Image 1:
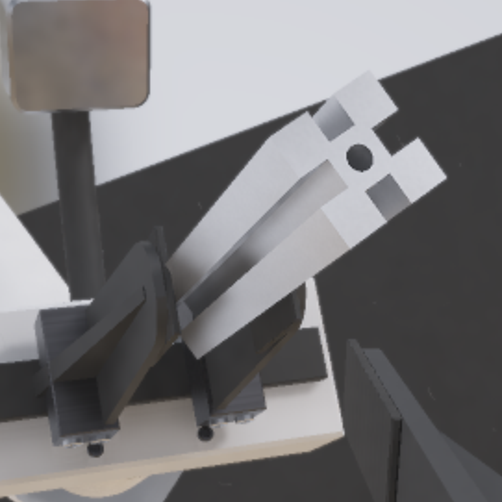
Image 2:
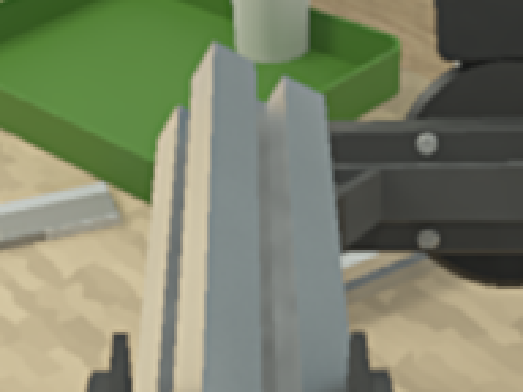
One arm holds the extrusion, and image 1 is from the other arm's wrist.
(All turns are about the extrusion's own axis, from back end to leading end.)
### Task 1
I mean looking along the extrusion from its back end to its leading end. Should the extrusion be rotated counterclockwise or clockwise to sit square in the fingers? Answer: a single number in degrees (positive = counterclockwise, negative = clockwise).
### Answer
28
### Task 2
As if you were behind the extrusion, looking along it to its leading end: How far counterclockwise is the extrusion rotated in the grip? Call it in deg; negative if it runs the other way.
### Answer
-28
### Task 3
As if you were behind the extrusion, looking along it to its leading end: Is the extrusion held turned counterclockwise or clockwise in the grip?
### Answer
Clockwise
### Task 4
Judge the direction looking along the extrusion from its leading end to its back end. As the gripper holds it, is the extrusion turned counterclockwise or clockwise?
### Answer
Counterclockwise
